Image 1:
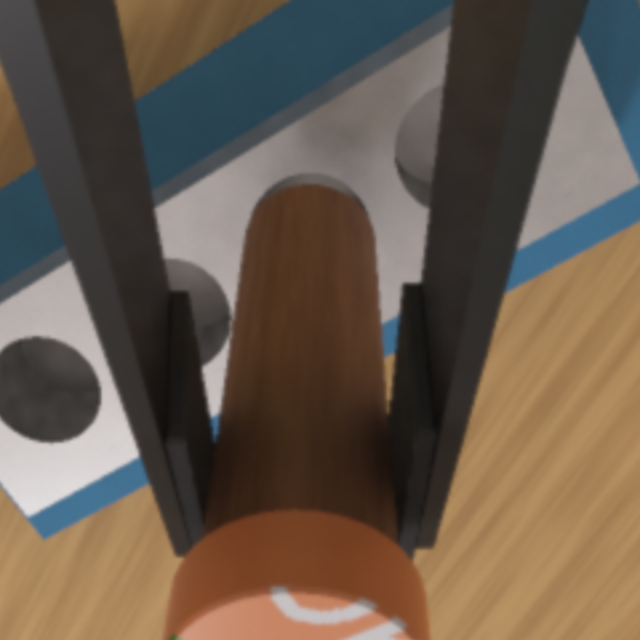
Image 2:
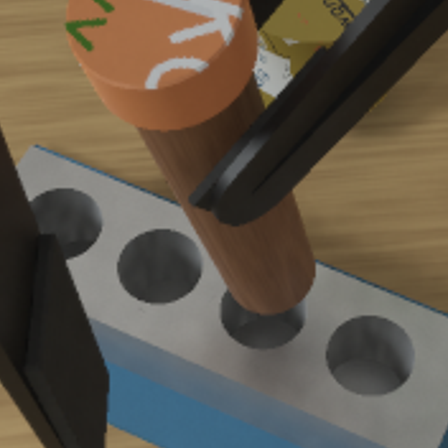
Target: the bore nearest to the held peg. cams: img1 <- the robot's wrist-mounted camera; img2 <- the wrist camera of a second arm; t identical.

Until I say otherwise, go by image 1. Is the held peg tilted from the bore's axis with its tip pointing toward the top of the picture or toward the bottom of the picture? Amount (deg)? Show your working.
Tip at (309, 243)
50 mm back along its center line: (305, 394)
If it were straight, that would be at (304, 335)
The difference has a component of 61.3 px toward the bottom of the picture
At about 6.54 px/mm, that's 61.3 / 6.54 = 9.4 mm
Its tail end leans asin(9.4 / 50) = 11° that way, so its tip points toward the top of the picture
Final answer: 11° up

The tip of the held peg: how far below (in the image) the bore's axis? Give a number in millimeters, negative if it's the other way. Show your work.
Tip at (309, 243), bore at (309, 236)
Gap along the axis ≈ 17.2 mm
Pushed straight in, it lands at (311, 220)
Its miss has a component of 16.3 px toward the top of the picture
Scale that way ≈ 5.1 px/mm
Offset = 16.3 / 5.1 = 3.2 mm
Final answer: -3.2

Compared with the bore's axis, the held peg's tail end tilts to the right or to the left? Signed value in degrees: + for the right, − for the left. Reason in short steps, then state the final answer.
Tip at (309, 243)
50 mm back along its center line: (305, 394)
If it were straight, that would be at (304, 335)
The difference has a component of 1.0 px to the right
At about 6.93 px/mm, that's 1.0 / 6.93 = 0.1 mm
Its tail end leans asin(0.1 / 50) = 0° that way
Final answer: 0
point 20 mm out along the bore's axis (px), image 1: (307, 265)
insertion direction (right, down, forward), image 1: [0.03, -0.49, 0.87]
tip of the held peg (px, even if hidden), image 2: (272, 274)
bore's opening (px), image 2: (263, 309)
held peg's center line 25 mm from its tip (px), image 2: (253, 232)
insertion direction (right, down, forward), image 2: [0.00, 0.35, 0.94]
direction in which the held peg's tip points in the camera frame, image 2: [0.15, 0.24, 0.96]
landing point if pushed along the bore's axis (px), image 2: (273, 304)

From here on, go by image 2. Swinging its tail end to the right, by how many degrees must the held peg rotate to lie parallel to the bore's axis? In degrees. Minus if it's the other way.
9

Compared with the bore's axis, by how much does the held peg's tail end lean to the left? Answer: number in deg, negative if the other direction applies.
9
